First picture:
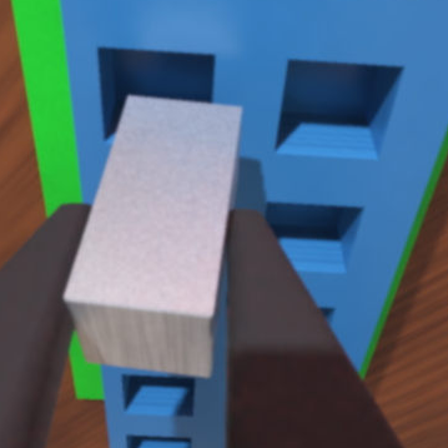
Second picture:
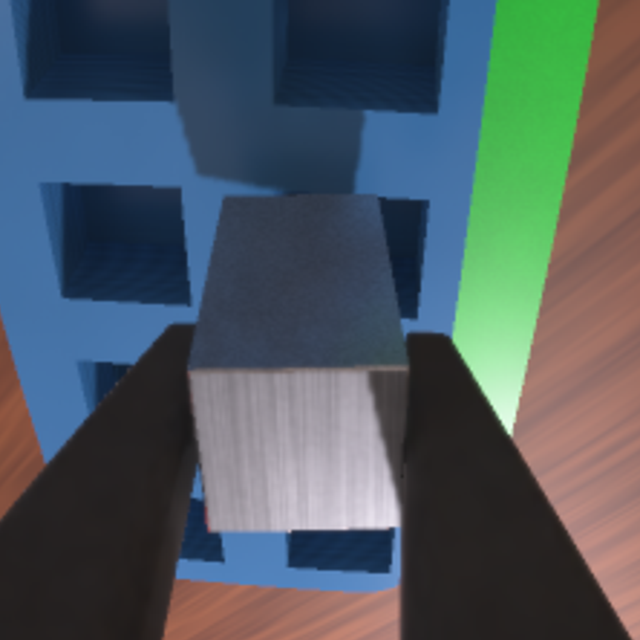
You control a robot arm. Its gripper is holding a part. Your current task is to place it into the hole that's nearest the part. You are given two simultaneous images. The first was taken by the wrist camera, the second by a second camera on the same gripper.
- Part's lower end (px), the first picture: [186, 140]
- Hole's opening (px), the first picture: [156, 101]
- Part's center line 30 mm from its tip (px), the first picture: [152, 297]
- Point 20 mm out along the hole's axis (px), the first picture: [143, 175]
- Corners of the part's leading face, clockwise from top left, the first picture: [128, 94], [242, 105], [237, 180], [137, 170]
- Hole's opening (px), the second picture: [349, 258]
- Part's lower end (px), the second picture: [301, 262]
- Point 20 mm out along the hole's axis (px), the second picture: [339, 366]
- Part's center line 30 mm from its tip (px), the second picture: [301, 411]
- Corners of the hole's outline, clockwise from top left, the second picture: [274, 191], [429, 200], [417, 319], [276, 311]
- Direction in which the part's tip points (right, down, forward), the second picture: [-0.09, -0.49, 0.87]
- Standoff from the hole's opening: 6 mm
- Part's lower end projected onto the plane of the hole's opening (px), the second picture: [306, 234]
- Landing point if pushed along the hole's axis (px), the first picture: [188, 120]
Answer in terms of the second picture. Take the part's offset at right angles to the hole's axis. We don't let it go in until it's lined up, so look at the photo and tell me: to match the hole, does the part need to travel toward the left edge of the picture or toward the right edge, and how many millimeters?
Toward the right edge, 6 mm
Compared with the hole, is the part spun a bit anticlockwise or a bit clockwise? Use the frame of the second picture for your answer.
anticlockwise
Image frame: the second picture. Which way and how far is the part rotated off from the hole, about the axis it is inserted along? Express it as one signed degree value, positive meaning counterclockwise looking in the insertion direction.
+2°
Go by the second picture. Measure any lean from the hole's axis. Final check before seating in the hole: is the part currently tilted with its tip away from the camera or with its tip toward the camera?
It is tilted with its tip 10° away from the camera.
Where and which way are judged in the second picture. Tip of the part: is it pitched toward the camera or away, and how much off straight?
Away, 10°
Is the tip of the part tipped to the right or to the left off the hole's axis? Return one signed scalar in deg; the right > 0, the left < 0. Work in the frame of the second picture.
-4
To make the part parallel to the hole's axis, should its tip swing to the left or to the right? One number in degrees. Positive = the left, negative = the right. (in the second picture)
-4
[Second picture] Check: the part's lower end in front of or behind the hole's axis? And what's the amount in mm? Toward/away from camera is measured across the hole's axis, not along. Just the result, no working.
In front, 3 mm
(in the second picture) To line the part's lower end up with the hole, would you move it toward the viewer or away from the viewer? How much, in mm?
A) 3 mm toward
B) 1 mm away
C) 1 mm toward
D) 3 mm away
D
